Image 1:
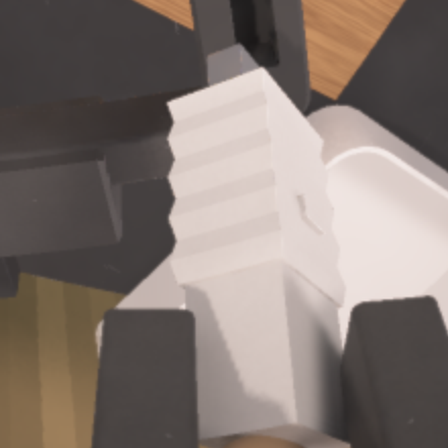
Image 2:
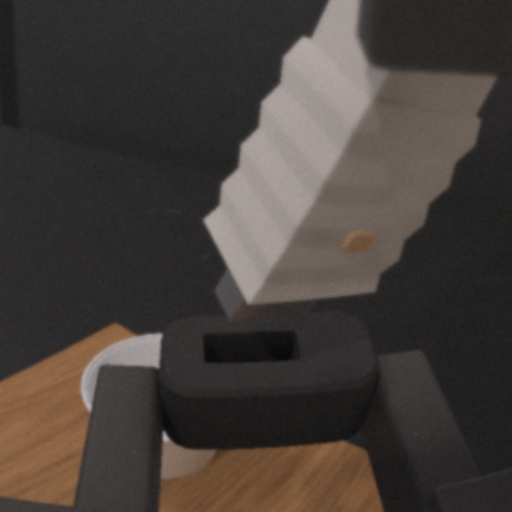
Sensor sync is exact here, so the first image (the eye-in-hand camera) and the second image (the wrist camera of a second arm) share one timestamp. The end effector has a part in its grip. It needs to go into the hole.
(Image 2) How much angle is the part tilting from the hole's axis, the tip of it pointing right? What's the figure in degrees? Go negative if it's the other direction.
-22
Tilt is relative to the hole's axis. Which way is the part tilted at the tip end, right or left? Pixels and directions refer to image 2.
Left
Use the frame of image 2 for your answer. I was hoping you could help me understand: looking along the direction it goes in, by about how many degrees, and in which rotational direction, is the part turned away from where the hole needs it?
22° counterclockwise
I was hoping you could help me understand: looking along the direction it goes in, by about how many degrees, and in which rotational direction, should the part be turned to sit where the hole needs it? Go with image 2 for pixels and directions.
22° clockwise
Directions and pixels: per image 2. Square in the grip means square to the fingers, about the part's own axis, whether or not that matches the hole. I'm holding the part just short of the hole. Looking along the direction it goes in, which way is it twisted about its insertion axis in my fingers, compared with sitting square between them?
Counterclockwise
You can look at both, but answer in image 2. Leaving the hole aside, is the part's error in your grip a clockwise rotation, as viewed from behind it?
No
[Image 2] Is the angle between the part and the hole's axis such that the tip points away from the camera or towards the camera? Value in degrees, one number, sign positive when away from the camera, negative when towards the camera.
2
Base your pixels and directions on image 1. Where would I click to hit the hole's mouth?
[254, 31]
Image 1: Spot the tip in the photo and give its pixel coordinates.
[243, 73]
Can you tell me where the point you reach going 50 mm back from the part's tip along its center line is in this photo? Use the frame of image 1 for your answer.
[271, 381]
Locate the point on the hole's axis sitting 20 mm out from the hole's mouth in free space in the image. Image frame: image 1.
[272, 89]
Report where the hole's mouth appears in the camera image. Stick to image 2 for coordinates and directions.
[251, 346]
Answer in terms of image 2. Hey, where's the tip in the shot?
[261, 304]
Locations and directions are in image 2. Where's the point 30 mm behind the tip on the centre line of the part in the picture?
[363, 138]
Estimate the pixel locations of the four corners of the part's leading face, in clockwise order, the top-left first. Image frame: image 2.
[215, 292], [289, 288], [305, 314], [229, 321]
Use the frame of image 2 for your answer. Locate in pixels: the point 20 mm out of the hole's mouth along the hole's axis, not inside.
[258, 251]
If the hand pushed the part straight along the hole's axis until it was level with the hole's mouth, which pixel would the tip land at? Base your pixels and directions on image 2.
[256, 361]
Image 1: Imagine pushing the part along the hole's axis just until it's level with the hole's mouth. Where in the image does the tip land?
[234, 37]
